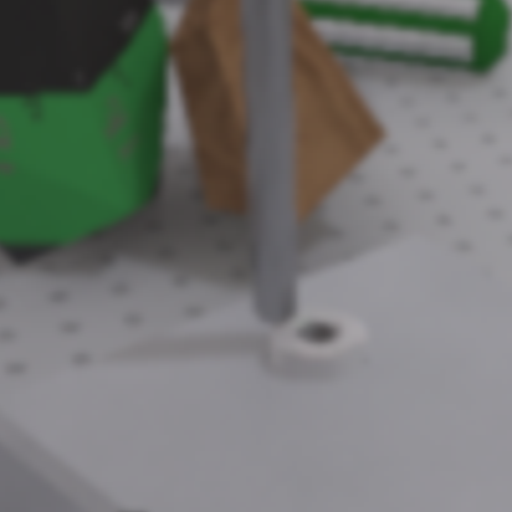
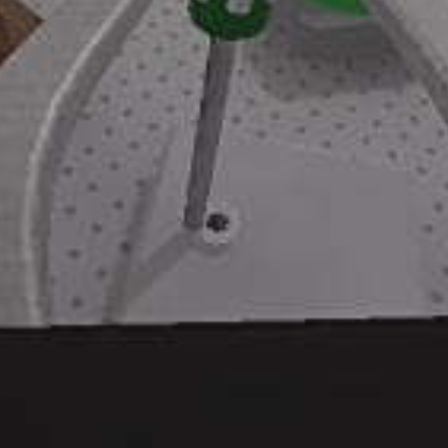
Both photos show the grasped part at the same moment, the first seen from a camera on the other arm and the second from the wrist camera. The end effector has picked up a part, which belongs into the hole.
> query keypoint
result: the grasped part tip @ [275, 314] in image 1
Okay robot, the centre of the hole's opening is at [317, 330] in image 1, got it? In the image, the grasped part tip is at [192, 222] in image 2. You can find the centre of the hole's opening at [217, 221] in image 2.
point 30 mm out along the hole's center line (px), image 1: [320, 71]
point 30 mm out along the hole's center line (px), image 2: [236, 128]
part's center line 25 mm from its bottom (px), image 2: [205, 147]
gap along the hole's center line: 0 mm
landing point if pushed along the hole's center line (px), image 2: [192, 223]
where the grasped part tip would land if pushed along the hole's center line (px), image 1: [275, 316]

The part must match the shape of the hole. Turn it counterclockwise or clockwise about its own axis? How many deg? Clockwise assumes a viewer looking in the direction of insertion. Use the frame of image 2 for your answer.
Unclear from this view: somewhere between 37° clockwise and 4° clockwise. I'd look again from closer, or from another side.

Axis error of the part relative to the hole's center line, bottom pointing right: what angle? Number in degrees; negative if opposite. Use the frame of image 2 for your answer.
0

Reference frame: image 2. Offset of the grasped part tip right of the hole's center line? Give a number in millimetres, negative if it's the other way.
-5
